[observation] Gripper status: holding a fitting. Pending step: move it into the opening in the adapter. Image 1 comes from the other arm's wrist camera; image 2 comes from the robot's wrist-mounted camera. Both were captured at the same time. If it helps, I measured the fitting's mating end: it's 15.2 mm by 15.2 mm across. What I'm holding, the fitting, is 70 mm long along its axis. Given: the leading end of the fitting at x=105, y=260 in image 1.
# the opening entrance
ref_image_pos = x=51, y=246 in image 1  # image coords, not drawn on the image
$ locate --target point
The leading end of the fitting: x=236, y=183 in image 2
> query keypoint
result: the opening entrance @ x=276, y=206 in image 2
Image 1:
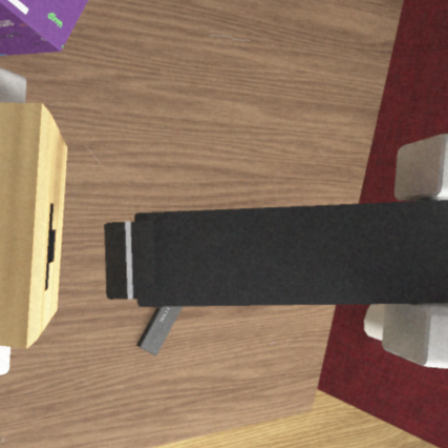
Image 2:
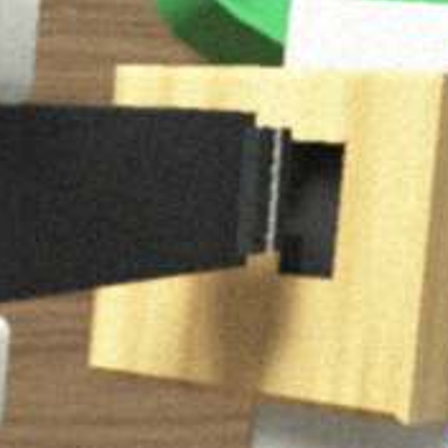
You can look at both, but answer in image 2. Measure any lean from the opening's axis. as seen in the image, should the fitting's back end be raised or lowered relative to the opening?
it should be raised.
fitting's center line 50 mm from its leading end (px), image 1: x=367, y=253
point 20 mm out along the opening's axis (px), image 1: x=148, y=252
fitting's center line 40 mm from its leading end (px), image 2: x=53, y=194
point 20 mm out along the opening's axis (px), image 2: x=202, y=197
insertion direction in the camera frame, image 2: [0.61, 0.02, 0.80]
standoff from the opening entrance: 11.5 mm
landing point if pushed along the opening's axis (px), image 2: x=277, y=189
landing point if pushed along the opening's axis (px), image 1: x=50, y=256

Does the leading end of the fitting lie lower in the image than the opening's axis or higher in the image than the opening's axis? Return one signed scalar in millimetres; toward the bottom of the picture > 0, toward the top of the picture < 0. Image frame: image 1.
+2.2

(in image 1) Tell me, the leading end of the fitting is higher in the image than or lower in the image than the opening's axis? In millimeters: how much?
lower, 2.2 mm

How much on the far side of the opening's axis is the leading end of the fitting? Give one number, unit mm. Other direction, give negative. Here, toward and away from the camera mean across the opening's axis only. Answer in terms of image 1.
+0.2

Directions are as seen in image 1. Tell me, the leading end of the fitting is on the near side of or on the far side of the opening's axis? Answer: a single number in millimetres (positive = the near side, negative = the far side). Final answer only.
-0.2
